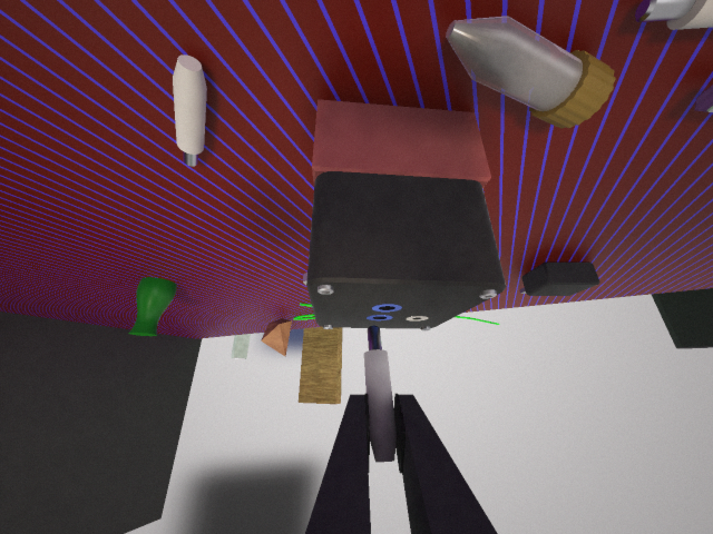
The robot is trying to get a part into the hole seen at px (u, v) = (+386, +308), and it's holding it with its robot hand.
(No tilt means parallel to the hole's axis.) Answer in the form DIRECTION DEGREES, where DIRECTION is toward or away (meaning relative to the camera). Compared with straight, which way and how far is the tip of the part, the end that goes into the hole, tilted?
away 11
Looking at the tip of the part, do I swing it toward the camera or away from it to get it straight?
Toward
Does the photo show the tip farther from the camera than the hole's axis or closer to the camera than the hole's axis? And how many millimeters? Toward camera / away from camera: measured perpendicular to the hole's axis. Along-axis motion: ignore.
21 mm farther
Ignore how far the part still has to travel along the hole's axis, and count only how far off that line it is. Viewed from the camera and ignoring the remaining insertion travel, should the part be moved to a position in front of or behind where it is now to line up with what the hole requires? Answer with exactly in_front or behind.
in_front
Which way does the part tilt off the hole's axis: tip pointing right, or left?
left
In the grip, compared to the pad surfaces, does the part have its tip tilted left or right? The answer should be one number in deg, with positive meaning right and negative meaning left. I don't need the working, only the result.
-3
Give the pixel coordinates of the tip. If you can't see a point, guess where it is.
[373, 327]
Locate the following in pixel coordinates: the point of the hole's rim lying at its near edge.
[387, 306]
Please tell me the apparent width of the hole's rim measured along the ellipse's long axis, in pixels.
17
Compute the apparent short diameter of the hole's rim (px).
4
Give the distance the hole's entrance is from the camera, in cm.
9.6 cm
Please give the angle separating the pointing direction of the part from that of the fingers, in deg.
39
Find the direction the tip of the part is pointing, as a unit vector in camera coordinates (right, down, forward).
[-0.05, -0.82, 0.57]
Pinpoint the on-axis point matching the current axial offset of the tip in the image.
[387, 316]
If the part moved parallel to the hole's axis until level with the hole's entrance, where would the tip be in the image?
[373, 320]
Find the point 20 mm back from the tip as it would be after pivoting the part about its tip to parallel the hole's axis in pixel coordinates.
[374, 378]
